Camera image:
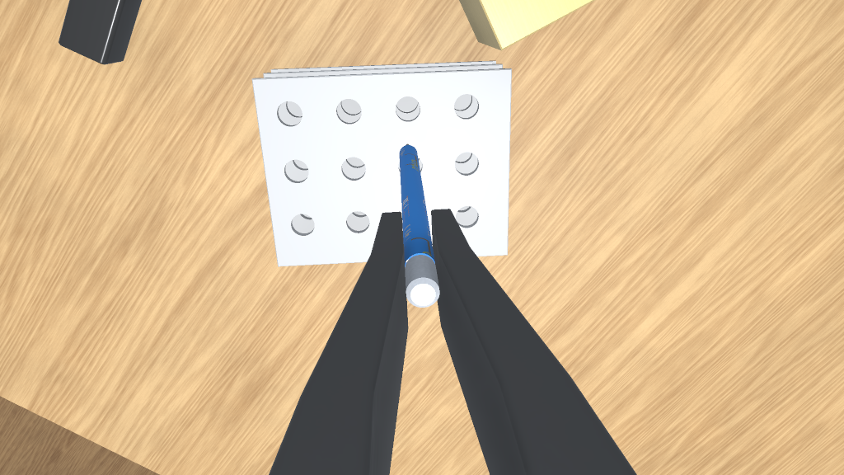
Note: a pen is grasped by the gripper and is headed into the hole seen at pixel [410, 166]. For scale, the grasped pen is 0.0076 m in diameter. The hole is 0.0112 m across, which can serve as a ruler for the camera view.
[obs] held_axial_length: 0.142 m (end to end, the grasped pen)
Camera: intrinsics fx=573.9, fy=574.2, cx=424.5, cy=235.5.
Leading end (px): (407, 144)
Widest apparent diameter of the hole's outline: 24 px
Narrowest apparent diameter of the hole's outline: 23 px
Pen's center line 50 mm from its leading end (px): (410, 176)
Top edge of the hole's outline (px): (410, 154)
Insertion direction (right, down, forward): [-0.05, -0.37, 0.93]
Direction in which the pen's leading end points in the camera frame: [-0.05, -0.38, 0.92]
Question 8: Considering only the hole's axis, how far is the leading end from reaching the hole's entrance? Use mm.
Unclear when looking along the axis: probably 0 to 17 mm. A look from the side would settle it.
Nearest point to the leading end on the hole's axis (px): (410, 168)
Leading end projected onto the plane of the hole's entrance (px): (407, 142)
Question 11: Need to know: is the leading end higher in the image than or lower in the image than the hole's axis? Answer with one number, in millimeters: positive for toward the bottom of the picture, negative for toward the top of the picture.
-11
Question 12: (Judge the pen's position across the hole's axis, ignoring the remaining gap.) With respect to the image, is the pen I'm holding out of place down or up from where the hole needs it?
up
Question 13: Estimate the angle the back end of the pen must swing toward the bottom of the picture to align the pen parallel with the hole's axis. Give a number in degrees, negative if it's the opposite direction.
-1.1
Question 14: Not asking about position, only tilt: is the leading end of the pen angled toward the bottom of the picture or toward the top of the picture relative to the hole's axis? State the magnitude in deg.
Up, 1.1°
